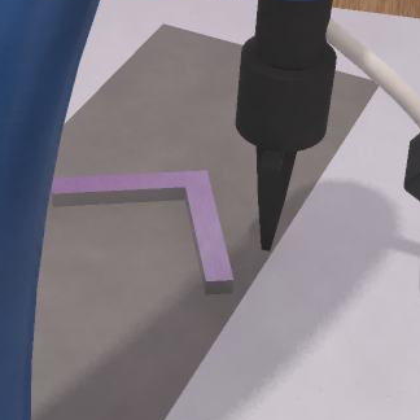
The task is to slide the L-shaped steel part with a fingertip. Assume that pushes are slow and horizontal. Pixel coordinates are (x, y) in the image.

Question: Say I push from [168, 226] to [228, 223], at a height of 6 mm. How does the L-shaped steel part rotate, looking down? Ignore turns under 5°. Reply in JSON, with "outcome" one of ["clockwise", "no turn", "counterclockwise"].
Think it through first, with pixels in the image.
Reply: In the image, it goes mostly right.
The center of mass is at [165, 210].
The push's line passes below the center of mass.
Pushing right, below the center of mass, turns it counterclockwise.
Answer: {"outcome": "counterclockwise"}
